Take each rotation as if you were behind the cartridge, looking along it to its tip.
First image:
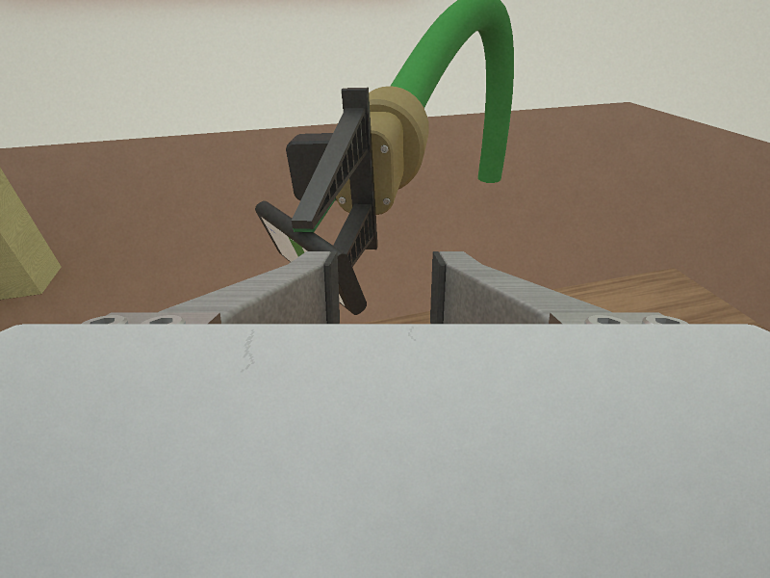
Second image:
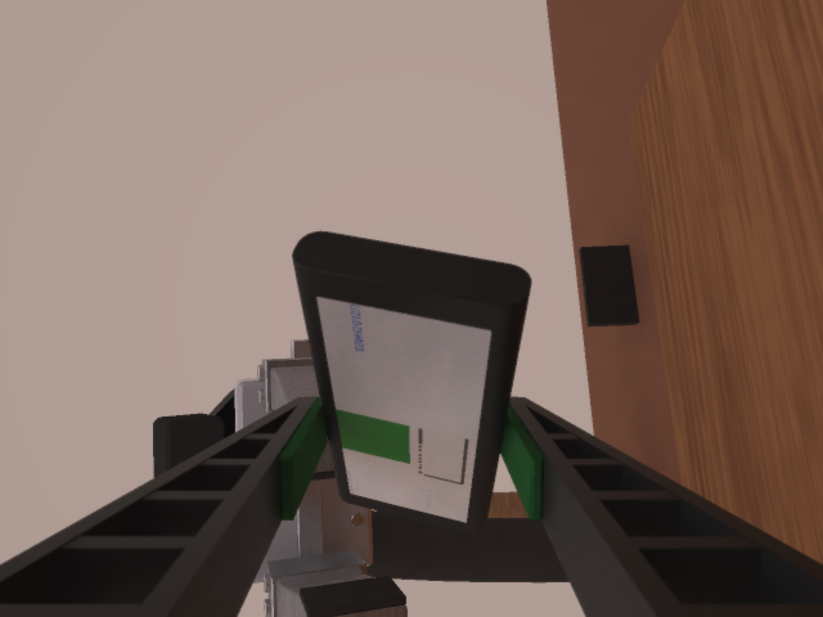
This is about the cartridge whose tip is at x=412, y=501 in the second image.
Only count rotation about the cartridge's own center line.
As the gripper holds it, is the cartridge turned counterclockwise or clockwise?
Clockwise

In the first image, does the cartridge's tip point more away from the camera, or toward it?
Toward
